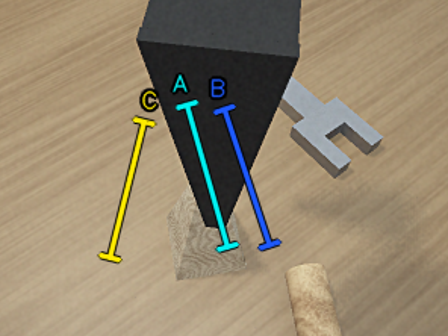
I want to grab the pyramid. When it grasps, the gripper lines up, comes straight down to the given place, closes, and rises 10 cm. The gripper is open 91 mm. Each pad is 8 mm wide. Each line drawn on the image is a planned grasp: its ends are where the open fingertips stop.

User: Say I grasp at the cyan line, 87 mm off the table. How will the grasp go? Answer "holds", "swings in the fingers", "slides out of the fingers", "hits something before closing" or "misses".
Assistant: holds
